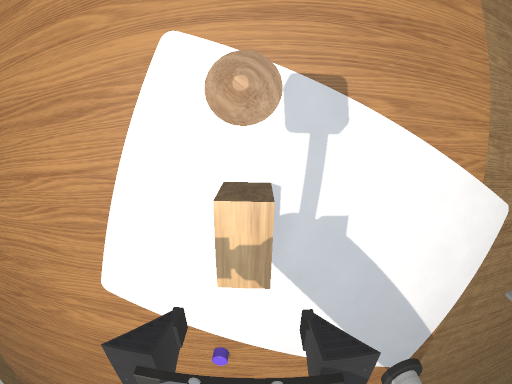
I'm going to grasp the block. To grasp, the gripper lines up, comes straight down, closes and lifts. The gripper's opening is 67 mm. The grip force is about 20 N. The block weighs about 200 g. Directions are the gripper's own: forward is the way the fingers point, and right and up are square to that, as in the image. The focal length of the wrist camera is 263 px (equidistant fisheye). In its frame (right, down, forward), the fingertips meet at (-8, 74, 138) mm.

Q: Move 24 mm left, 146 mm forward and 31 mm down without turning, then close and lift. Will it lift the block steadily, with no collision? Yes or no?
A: No

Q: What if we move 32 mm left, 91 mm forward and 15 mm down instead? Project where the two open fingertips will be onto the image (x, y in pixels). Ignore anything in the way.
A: (178, 260) and (250, 262)

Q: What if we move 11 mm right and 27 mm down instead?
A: (209, 348) and (314, 347)

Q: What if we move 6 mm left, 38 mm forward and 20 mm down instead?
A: (193, 303) and (283, 305)

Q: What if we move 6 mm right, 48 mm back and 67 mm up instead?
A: (139, 266) and (357, 267)
